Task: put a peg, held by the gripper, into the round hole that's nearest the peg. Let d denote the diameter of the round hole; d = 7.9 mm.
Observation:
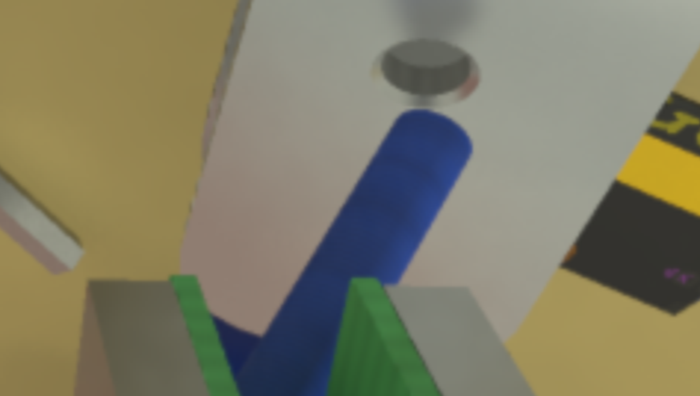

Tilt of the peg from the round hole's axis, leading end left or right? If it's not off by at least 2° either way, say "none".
Right
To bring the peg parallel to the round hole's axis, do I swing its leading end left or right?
Left
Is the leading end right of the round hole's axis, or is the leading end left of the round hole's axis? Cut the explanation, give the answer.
Right
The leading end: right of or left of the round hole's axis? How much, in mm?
1.1 mm right
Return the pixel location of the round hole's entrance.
(424, 74)
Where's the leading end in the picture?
(432, 138)
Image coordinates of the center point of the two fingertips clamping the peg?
(250, 393)
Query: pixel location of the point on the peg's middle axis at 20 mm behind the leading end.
(339, 295)
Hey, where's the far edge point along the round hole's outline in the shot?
(422, 102)
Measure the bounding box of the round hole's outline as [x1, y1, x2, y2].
[380, 45, 470, 102]
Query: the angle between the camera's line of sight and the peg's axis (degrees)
50
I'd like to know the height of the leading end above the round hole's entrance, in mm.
7.7
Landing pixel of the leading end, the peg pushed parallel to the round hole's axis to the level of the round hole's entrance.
(437, 77)
